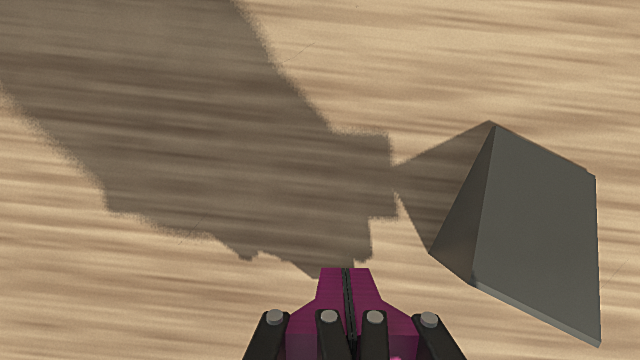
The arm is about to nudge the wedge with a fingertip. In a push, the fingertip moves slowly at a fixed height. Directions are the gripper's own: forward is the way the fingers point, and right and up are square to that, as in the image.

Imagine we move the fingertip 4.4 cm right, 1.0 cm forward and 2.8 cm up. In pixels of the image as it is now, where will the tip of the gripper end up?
(470, 205)

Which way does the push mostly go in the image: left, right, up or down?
right

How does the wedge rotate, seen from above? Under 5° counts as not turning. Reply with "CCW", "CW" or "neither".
CW

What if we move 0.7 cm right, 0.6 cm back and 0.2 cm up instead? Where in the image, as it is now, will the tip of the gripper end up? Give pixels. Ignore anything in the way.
(365, 289)
